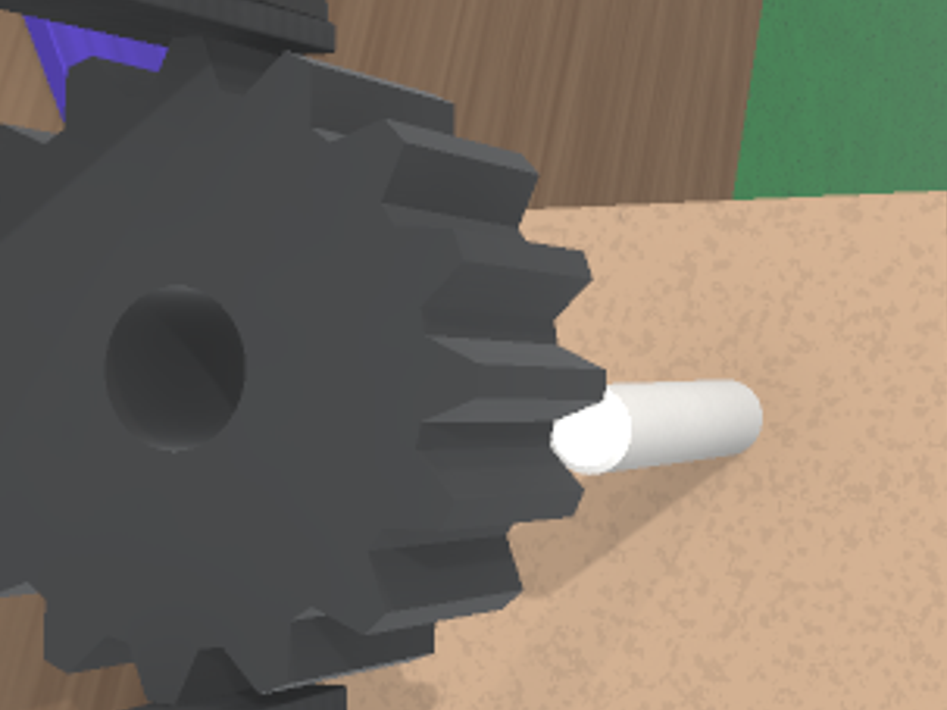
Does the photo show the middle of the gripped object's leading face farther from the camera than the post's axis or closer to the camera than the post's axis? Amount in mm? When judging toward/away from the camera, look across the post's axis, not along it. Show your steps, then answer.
Leading end at x=330, y=374, post at x=585, y=430
Gap along the axis ≈ 71.8 mm
Pushed straight on, it lands at x=677, y=367
Its miss has a component of 94.5 px closer to the camera
Scale that way ≈ 9.79 px/mm
Offset = 94.5 / 9.79 = 9.7 mm
Final answer: Closer, 9.7 mm
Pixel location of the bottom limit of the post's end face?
x=588, y=466
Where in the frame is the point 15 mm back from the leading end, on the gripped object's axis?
x=212, y=369
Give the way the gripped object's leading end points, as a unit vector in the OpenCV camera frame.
[0.41, 0.02, 0.91]
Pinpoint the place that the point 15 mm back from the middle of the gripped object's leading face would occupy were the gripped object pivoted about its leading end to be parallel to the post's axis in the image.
x=216, y=376
